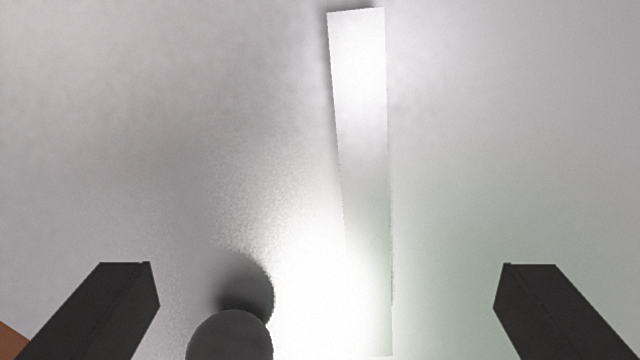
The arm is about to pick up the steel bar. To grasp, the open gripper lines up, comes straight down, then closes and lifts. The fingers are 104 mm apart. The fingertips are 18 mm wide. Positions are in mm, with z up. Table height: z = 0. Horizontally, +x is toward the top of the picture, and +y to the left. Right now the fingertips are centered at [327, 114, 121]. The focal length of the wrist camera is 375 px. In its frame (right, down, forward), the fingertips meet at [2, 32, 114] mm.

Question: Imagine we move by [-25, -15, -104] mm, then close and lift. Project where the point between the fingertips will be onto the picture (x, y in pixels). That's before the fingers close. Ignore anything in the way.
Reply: [351, 199]

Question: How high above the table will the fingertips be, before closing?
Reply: 17 mm

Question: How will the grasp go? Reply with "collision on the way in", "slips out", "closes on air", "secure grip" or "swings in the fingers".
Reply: secure grip

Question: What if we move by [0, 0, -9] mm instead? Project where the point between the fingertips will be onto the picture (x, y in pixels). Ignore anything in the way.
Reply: [324, 267]

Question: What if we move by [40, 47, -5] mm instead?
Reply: [155, 155]

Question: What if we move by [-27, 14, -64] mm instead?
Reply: [297, 240]

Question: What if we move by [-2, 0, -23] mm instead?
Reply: [325, 247]

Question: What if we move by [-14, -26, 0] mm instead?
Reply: [405, 320]

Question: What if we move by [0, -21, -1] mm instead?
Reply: [393, 283]

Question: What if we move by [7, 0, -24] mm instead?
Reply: [325, 224]

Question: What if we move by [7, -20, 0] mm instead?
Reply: [392, 265]
